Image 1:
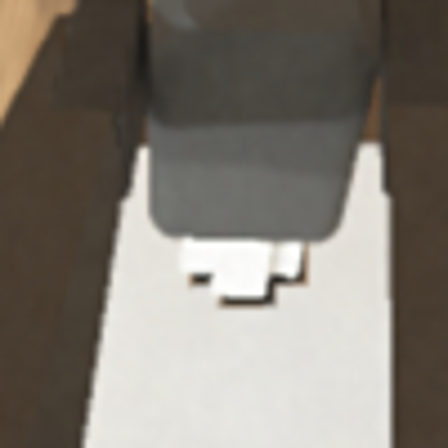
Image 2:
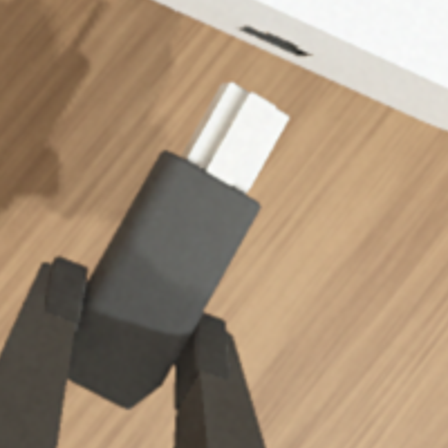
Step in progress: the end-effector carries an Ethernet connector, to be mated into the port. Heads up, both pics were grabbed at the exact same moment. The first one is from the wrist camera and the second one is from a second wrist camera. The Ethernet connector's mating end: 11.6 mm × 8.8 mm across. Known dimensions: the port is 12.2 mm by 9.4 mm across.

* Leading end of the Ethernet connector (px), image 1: (240, 241)
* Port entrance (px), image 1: (249, 250)
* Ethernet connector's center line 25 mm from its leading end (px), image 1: (252, 140)
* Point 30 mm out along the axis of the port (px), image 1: (225, 136)
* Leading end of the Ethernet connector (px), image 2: (255, 99)
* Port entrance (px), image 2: (274, 41)
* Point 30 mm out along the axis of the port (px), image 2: (209, 200)
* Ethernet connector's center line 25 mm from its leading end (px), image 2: (183, 227)
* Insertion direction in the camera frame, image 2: [0.38, -0.92, 0.06]
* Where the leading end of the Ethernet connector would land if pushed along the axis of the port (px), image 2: (279, 40)
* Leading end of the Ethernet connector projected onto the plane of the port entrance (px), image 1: (248, 278)
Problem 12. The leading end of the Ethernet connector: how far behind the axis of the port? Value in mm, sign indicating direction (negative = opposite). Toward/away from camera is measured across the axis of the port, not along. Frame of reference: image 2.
-3
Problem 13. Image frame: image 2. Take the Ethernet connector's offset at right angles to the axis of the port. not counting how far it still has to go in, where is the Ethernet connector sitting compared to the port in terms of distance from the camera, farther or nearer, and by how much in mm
nearer, 3 mm
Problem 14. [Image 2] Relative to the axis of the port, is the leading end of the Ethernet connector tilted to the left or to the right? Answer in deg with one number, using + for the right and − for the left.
7.0
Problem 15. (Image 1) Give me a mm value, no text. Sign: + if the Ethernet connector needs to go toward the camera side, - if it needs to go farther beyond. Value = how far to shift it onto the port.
-3
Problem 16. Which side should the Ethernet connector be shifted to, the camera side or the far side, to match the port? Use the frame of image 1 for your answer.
The far side, 3 mm.
